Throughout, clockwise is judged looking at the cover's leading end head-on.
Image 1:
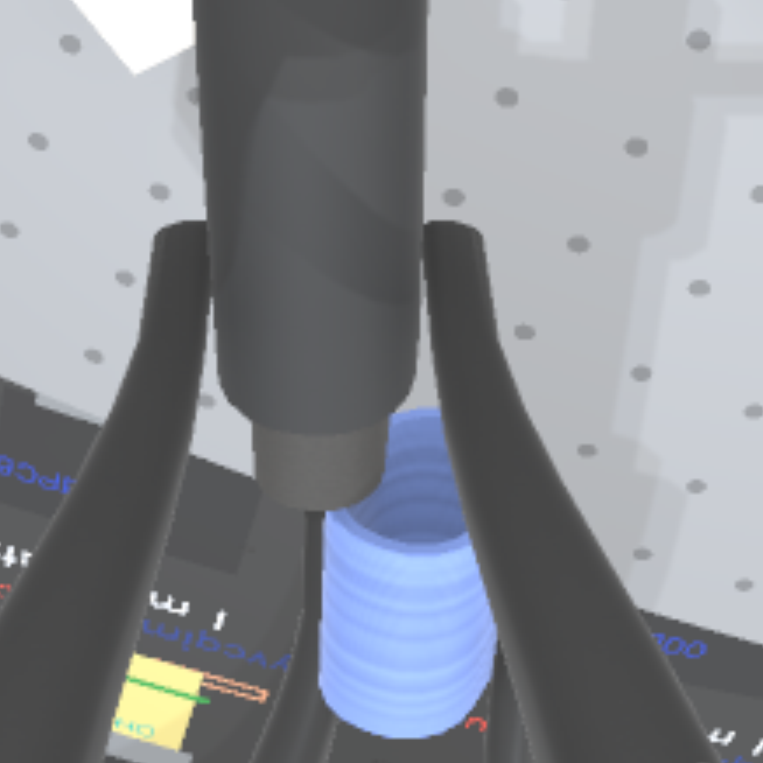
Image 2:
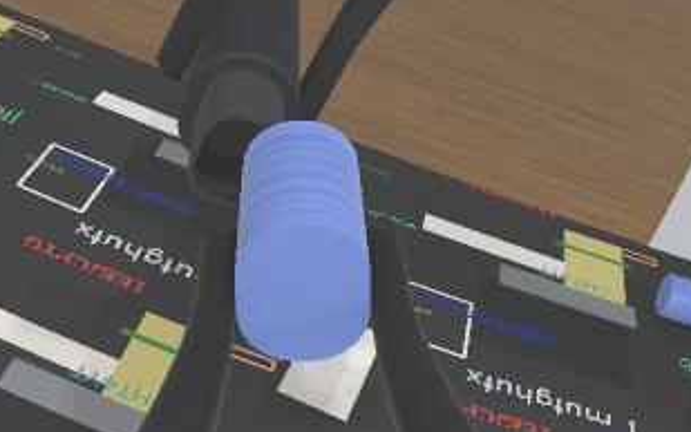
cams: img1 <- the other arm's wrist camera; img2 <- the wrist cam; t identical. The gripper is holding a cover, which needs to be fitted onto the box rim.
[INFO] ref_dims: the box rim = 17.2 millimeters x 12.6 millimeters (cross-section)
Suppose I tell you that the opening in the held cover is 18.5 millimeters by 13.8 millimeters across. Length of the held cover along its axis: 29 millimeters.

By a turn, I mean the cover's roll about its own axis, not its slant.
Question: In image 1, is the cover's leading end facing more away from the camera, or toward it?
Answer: toward

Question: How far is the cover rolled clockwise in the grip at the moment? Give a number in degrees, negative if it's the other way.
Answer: 0

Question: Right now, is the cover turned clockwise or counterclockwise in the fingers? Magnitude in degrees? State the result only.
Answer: 0°
